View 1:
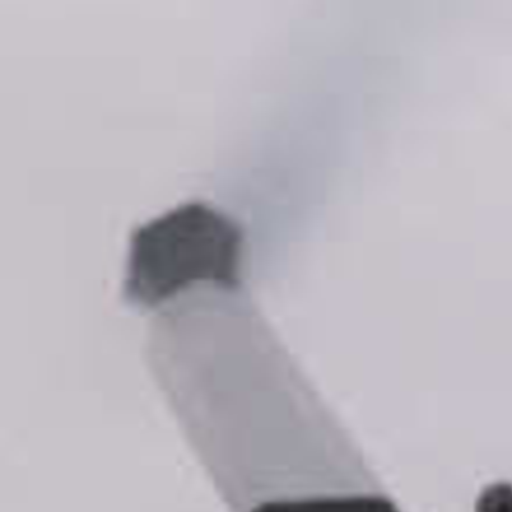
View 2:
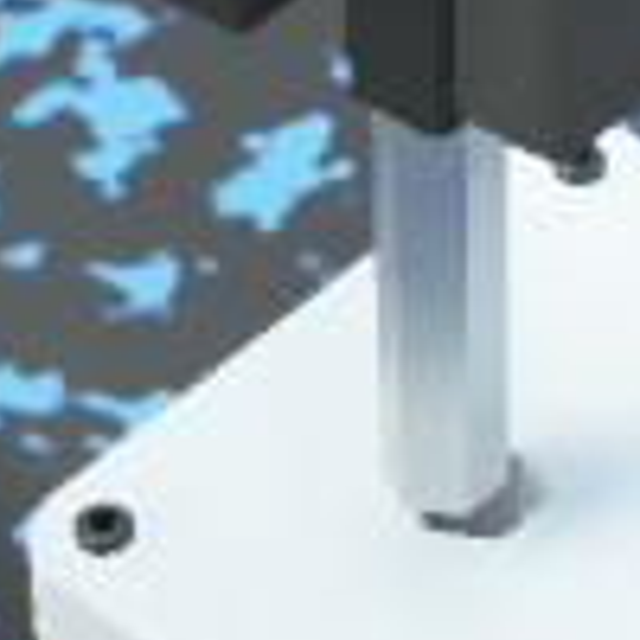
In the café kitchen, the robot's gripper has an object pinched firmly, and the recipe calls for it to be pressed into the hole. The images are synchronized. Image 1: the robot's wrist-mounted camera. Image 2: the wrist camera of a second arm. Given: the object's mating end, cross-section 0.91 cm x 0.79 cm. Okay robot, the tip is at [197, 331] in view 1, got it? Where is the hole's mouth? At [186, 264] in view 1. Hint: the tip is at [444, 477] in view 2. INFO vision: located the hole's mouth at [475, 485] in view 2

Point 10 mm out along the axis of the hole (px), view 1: [224, 321]
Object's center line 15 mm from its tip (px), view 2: [443, 319]
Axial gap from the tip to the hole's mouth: 3.7 mm
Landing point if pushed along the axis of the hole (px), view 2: [445, 515]
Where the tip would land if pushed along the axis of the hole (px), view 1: [184, 310]
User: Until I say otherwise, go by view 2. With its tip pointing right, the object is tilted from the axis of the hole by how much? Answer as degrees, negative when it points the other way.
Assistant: -0.4
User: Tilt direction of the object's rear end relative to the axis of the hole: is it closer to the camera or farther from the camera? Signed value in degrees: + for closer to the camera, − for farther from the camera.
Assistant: 0.3
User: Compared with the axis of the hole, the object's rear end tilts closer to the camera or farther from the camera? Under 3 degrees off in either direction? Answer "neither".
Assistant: neither
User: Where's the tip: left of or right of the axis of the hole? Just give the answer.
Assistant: Left
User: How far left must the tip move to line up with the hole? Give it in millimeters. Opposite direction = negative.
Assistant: -2.2
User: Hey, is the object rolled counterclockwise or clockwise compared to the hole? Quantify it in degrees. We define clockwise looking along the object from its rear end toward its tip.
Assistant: 2.5 degrees counterclockwise
